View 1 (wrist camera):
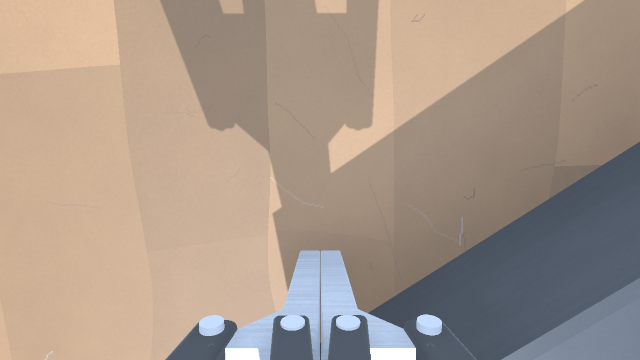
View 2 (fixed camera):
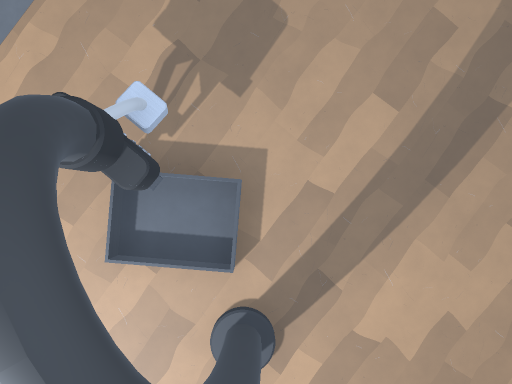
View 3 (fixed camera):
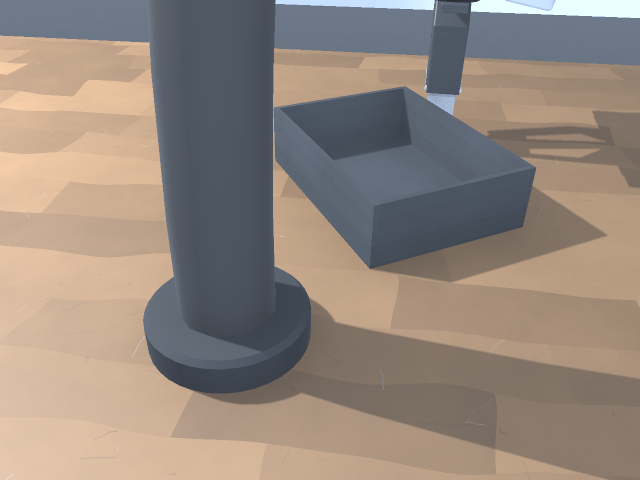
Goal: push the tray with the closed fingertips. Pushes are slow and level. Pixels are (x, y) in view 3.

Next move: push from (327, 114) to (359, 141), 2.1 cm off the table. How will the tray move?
It slides along with almost no turn.
